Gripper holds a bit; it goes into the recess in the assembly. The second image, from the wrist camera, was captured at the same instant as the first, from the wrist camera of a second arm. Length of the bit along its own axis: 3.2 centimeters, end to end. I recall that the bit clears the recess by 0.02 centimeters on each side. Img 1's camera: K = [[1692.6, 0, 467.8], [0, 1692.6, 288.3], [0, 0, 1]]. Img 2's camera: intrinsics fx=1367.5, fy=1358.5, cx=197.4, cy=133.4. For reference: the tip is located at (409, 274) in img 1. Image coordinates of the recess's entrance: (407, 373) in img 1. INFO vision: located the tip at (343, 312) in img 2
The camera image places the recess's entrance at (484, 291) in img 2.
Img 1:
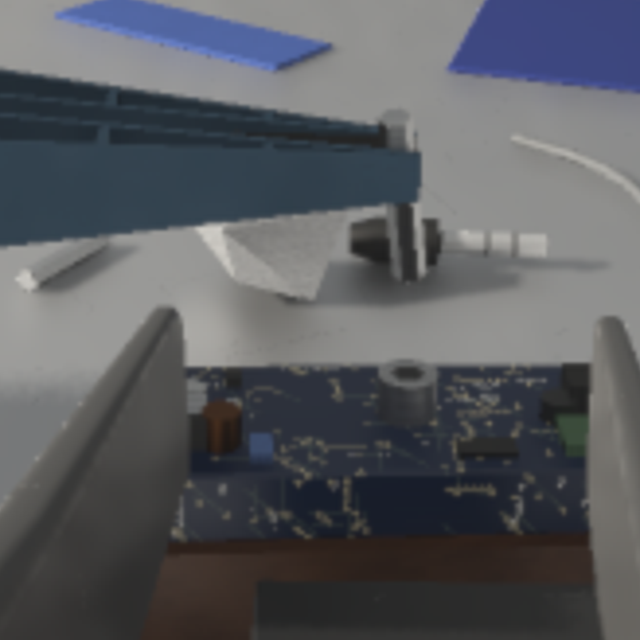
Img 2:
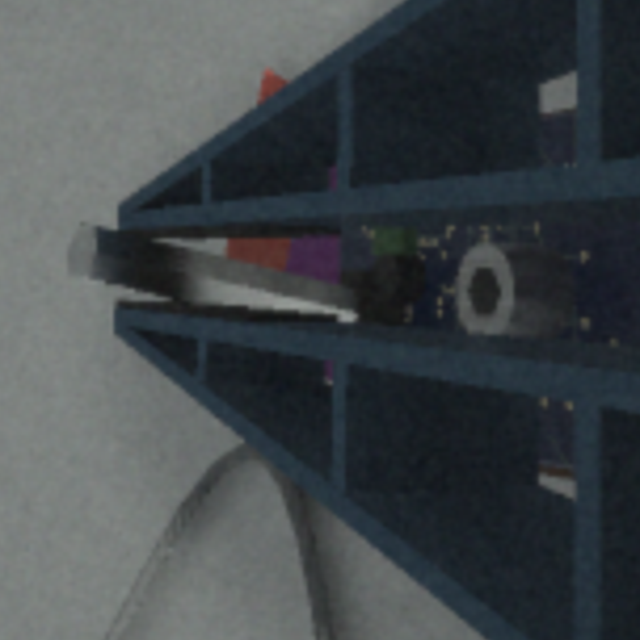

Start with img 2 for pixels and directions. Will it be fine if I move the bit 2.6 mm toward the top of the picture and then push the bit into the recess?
No. Tilt the bit's back end 10 deg toward the bottom of the picture and 9 deg further from the camera, pivoting on its tip. Then make that move, and guide it straight in.

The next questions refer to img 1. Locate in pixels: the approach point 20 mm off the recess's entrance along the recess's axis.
(413, 271)

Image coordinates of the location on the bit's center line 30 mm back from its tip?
(395, 127)

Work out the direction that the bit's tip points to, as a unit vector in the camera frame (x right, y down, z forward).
[0.06, 0.81, 0.58]

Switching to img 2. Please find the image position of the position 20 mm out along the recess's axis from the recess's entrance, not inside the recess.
(327, 287)

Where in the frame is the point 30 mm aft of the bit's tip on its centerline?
(98, 255)

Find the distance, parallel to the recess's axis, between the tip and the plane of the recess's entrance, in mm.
18.3 mm

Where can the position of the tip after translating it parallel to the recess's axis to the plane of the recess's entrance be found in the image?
(486, 315)

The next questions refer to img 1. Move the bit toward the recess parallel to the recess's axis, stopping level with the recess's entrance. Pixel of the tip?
(404, 366)

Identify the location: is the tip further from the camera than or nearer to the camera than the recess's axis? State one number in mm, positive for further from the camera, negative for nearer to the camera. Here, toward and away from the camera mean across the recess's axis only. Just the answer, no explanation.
2.6
